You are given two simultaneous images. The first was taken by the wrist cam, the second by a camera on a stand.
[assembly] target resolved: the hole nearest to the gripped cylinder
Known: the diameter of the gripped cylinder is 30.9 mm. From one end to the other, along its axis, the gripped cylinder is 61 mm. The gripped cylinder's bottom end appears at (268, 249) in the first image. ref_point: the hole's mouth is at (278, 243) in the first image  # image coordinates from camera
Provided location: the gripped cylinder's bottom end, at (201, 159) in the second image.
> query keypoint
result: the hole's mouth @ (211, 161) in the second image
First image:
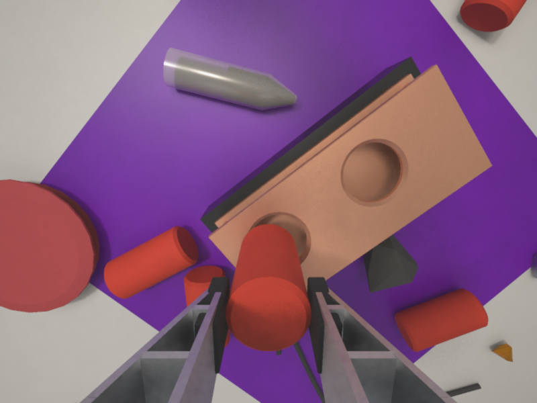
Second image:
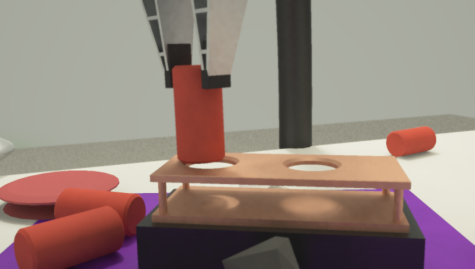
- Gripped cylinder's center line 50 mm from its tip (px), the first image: (268, 301)
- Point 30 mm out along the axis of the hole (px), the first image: (283, 268)
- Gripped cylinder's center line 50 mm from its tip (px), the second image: (197, 82)
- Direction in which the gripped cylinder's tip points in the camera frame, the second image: [0.04, 0.99, 0.15]
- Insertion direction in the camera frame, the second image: [0.01, 0.98, 0.17]
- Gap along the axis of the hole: 1 mm
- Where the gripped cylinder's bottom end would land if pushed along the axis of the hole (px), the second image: (201, 160)
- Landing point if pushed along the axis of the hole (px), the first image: (268, 248)

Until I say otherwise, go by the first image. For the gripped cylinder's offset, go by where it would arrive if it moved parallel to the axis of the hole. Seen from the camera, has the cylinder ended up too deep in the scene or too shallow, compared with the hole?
Too deep

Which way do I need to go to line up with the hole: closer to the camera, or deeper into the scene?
Closer to the camera.

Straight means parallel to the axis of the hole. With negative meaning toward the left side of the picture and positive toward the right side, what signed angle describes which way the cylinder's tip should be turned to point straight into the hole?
-2.2°

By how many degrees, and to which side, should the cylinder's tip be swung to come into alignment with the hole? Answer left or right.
2.2 degrees, left
